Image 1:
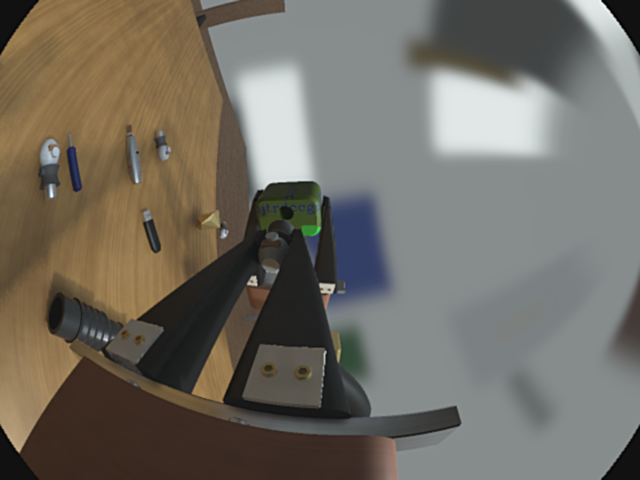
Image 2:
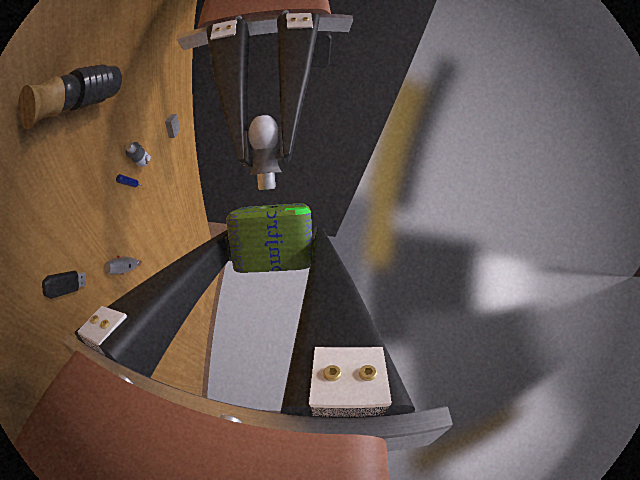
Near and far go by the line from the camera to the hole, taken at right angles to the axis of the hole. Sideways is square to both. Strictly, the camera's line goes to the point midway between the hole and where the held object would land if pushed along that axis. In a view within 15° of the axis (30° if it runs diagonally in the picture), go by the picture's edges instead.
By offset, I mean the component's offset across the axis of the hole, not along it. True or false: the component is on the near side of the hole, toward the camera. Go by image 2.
True
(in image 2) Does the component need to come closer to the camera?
No.
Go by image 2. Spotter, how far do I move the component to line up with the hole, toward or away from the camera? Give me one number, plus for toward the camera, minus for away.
-3.4 mm
